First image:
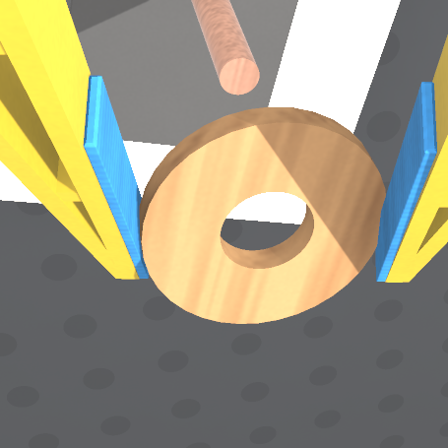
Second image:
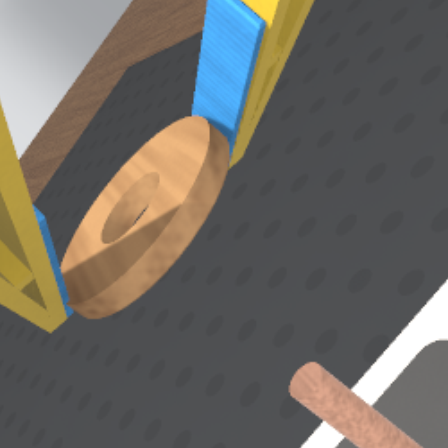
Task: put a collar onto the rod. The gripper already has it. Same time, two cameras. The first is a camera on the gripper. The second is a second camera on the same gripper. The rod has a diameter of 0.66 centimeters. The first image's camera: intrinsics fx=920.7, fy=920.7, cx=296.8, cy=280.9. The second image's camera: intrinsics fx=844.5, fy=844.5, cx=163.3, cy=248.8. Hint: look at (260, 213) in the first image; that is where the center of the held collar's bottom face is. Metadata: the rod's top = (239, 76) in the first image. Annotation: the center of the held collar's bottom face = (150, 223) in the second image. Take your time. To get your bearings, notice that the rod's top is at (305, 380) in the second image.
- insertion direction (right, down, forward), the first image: [-0.23, -0.65, 0.72]
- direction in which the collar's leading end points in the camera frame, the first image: [-0.25, -0.65, 0.72]
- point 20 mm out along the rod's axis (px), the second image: (215, 309)
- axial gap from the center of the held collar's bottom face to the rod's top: 0.0362 m
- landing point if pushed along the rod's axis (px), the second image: (318, 358)
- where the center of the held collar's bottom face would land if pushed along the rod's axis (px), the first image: (214, 79)
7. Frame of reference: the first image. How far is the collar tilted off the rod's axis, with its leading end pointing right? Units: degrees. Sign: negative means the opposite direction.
-1
